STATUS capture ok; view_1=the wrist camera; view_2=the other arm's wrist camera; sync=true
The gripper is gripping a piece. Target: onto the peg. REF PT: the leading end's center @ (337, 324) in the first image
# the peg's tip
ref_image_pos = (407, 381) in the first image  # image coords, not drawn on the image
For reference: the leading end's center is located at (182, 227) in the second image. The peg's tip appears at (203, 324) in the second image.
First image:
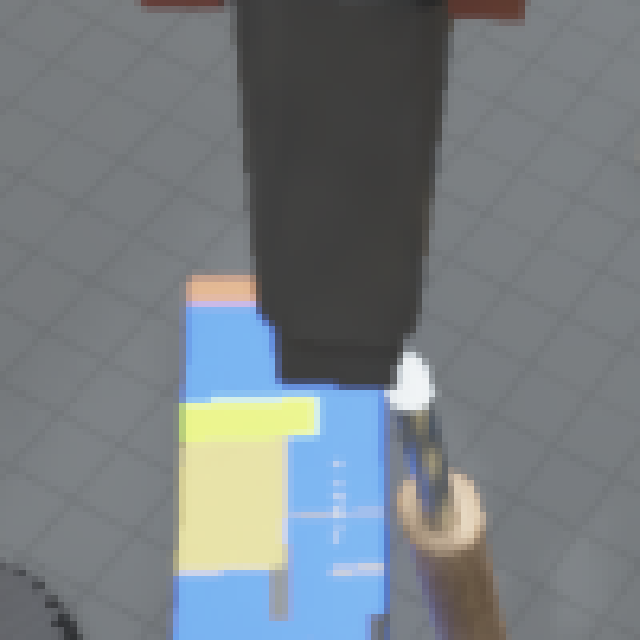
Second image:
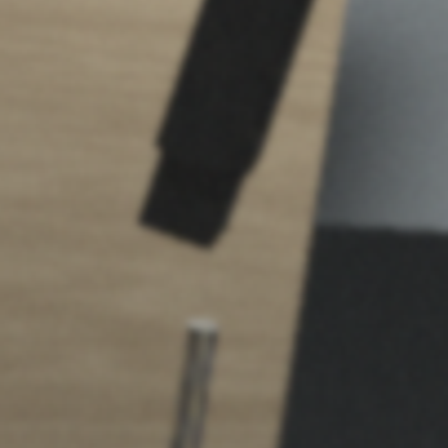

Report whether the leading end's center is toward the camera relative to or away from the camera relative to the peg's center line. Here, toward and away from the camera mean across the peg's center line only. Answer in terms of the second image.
toward
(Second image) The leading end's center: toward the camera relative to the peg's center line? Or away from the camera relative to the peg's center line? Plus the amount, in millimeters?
2 mm toward
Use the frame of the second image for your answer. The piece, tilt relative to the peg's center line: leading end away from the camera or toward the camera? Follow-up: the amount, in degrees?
8.2 degrees away
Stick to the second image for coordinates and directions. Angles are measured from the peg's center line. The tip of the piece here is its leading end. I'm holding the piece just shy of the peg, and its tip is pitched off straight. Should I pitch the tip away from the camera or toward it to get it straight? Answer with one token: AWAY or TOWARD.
TOWARD
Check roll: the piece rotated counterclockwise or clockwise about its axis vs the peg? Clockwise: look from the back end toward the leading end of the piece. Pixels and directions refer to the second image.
clockwise
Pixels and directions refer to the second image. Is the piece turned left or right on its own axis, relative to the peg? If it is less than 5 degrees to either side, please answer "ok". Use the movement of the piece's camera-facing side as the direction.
left
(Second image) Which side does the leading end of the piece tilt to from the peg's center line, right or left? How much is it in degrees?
9.9 degrees left
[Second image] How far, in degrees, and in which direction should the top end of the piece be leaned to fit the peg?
9.9° to the left
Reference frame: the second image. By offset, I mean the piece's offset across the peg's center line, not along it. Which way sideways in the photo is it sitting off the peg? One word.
left
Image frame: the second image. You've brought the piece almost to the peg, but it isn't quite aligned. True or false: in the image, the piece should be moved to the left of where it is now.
False
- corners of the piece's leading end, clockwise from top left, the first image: (274, 255), (396, 265), (399, 394), (274, 386)
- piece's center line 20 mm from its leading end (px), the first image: (339, 189)
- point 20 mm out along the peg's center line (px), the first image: (372, 244)
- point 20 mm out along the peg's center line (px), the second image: (225, 178)
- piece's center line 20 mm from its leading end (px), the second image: (230, 87)
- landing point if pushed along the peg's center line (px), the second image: (168, 323)
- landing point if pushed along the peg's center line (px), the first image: (363, 408)
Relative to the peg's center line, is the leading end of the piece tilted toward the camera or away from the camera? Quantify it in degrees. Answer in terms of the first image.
8.8 degrees away
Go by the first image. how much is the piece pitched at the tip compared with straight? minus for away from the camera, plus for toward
-8.8°
